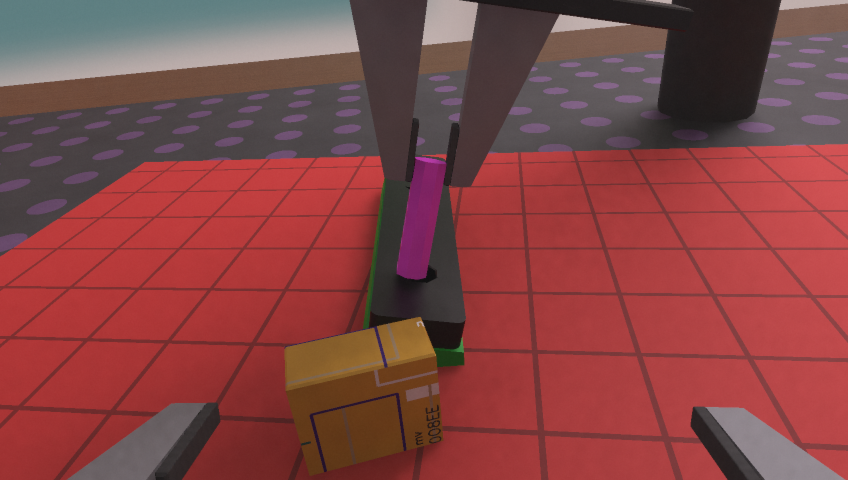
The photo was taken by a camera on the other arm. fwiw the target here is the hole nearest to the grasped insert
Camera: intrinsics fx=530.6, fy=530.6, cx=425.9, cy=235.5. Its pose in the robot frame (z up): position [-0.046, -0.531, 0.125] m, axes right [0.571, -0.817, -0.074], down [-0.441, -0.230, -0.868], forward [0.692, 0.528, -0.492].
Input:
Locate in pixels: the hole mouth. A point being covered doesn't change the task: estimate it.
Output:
(419, 272)
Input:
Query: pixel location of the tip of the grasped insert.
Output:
(411, 273)
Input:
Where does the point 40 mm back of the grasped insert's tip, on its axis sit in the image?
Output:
(430, 161)
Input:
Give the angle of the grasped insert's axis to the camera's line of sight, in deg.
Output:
70 degrees
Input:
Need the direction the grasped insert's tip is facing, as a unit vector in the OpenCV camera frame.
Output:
[-0.17, 0.95, 0.27]
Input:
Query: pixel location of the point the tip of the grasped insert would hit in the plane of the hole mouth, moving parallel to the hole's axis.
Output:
(410, 276)
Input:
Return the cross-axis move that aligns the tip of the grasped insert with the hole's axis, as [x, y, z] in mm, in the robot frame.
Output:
[4.9, -0.4, -0.7]
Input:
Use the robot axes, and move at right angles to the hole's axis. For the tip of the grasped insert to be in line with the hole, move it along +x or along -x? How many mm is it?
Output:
+x, 4.9 mm
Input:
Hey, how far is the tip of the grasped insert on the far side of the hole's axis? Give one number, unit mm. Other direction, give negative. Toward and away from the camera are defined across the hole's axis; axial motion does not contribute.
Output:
-4.0
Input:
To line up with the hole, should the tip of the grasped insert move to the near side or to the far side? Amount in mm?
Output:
Far side, 4.0 mm
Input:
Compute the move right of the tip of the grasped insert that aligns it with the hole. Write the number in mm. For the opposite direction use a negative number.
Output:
2.9
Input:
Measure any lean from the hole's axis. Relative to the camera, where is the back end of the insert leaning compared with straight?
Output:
Away from the camera
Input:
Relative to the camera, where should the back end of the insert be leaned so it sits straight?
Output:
Toward the camera
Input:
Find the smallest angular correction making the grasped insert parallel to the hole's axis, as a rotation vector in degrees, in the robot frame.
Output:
[5, -12, -3]
